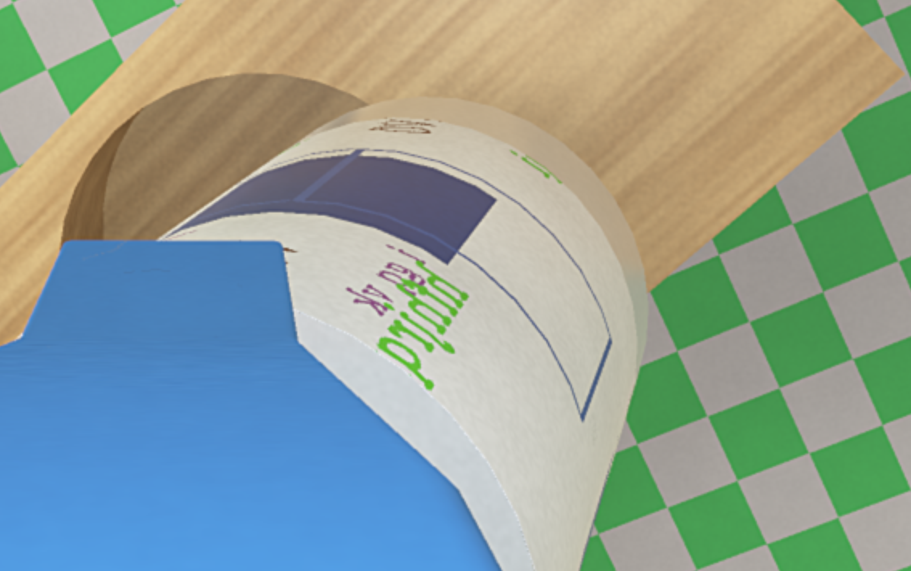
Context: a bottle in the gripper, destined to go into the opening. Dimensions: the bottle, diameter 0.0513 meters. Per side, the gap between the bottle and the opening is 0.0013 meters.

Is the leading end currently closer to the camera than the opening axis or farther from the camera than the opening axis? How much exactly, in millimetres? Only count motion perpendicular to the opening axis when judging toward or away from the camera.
Closer, 7.0 mm
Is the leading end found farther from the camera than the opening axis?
No
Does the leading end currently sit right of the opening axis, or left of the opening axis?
Right
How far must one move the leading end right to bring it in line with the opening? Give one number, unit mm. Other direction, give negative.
-21.5
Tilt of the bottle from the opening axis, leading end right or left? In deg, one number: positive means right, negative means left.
8
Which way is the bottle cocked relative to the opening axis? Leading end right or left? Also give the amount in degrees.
Right, 8°
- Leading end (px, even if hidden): (435, 300)
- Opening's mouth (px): (262, 280)
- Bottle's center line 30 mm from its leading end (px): (380, 376)
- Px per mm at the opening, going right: 7.7
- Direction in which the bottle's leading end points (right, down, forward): [0.31, -0.24, 0.92]
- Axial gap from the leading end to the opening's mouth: 7.6 mm
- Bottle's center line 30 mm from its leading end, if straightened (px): (423, 381)
